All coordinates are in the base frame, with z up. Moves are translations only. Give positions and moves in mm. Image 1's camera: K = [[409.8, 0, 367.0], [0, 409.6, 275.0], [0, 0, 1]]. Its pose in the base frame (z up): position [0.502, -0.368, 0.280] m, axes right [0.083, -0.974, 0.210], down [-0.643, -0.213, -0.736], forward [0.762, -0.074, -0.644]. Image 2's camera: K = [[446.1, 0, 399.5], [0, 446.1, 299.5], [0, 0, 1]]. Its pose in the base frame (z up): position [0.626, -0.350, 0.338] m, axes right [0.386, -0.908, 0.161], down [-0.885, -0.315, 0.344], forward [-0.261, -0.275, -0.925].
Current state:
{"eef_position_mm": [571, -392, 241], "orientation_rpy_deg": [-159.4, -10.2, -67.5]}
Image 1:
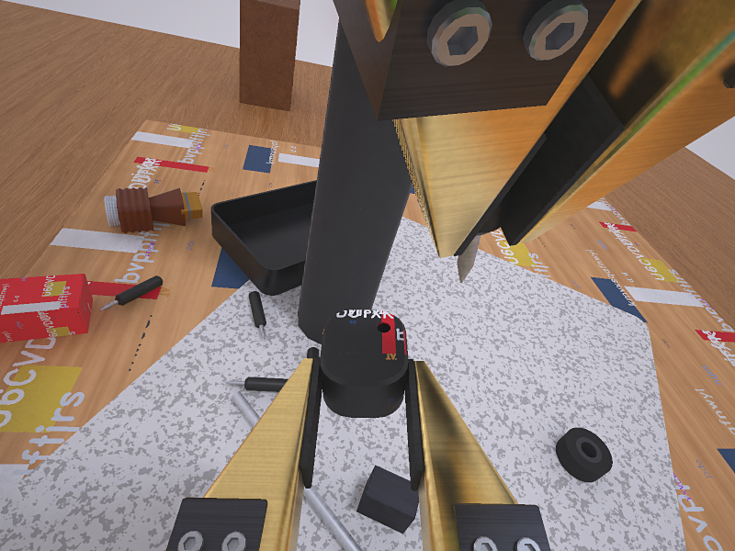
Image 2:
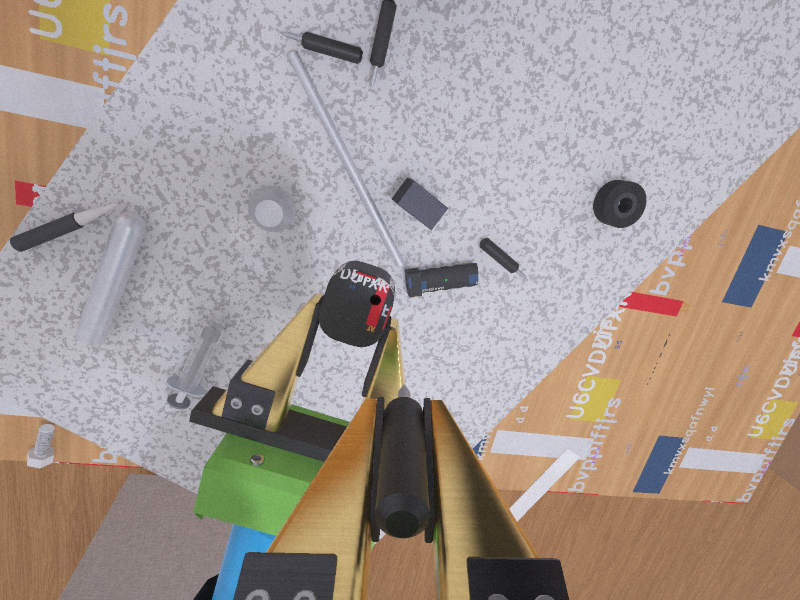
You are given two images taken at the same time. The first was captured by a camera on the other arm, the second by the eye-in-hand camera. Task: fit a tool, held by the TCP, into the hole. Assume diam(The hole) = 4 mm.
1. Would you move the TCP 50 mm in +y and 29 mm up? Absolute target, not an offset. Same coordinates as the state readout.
[571, -342, 270]
